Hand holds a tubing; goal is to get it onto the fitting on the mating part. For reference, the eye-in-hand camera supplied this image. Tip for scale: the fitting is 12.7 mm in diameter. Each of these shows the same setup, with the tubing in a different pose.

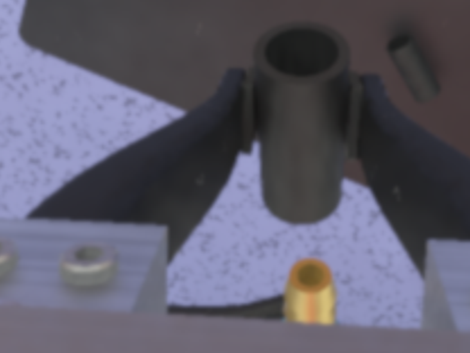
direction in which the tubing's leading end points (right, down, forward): [0.03, 0.75, 0.66]
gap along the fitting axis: 26.2 mm

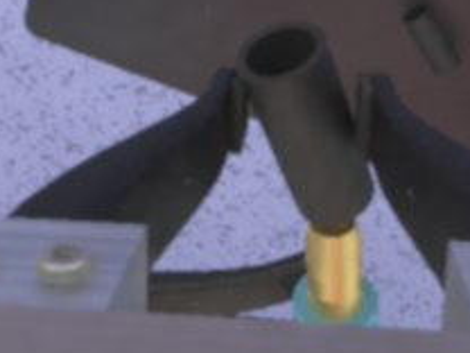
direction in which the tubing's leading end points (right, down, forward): [0.30, 0.75, 0.59]
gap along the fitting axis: 5.7 mm

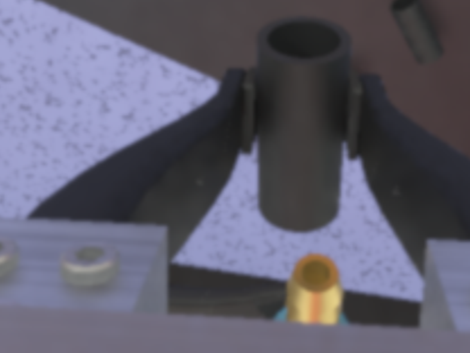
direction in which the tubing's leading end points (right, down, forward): [0.00, 0.85, 0.53]
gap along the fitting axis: 19.5 mm

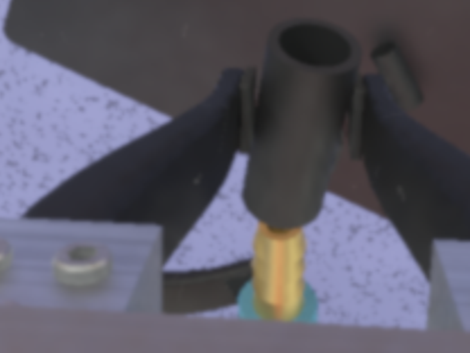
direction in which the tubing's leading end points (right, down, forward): [-0.14, 0.80, 0.58]
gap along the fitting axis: 14.6 mm

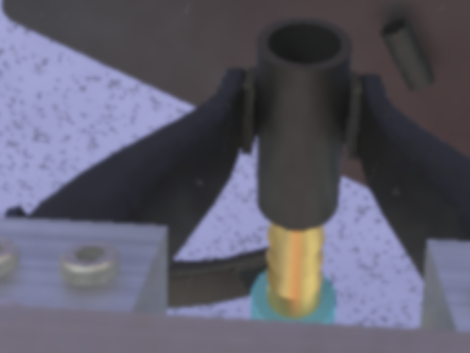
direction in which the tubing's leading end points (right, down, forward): [-0.01, 0.82, 0.57]
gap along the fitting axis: 4.0 mm

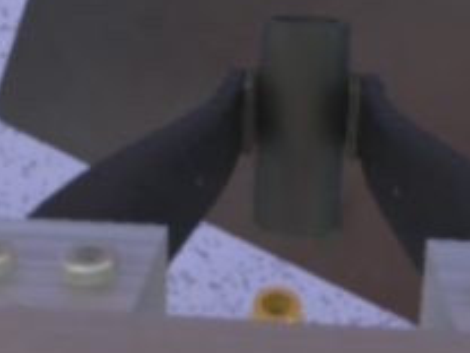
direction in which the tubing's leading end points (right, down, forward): [-0.04, 0.98, 0.17]
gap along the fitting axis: 20.3 mm

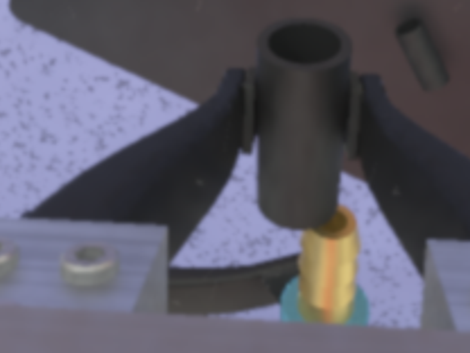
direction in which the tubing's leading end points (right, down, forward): [-0.01, 0.82, 0.57]
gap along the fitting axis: 0.4 mm

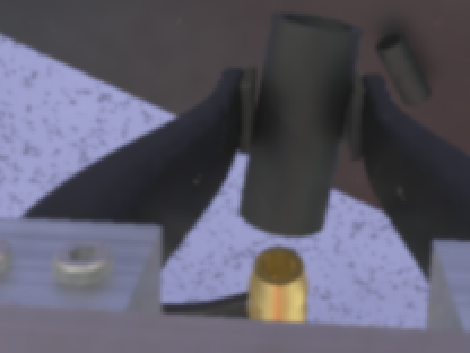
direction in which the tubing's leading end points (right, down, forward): [-0.17, 0.96, 0.21]
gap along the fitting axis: 9.3 mm
